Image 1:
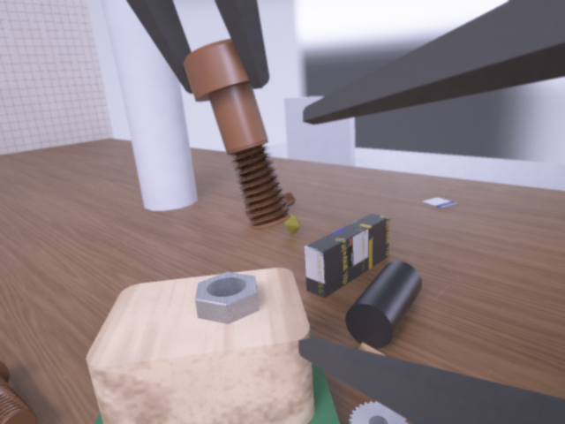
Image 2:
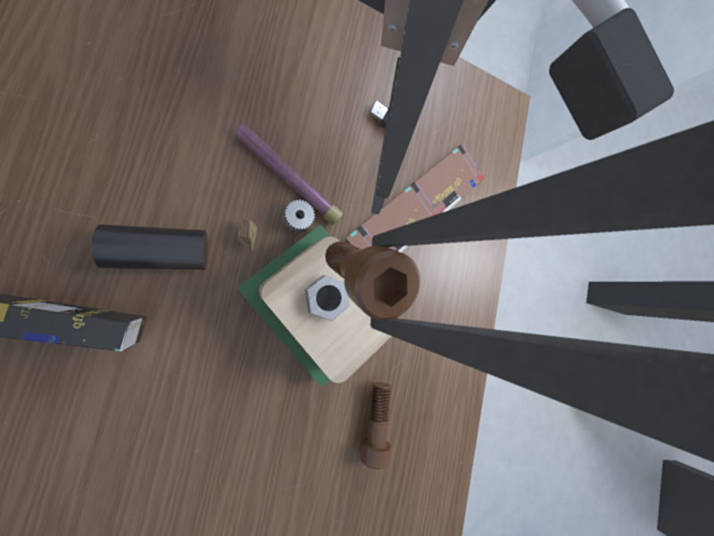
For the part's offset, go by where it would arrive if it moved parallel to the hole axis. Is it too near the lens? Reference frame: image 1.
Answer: Yes
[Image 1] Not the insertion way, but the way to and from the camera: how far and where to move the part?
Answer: 13.0 mm farther from the camera
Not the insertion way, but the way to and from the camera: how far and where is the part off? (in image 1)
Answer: 13.0 mm too close to the camera
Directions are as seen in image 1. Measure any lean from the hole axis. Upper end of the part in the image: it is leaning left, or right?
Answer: left
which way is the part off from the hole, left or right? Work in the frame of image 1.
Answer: right
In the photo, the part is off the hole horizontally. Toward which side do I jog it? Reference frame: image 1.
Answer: The left side
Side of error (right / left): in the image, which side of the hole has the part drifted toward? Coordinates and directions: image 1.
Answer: Right
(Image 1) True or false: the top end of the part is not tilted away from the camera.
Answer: False
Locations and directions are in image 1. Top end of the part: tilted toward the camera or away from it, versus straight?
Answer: Away
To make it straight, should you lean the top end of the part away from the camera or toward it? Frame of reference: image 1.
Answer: toward
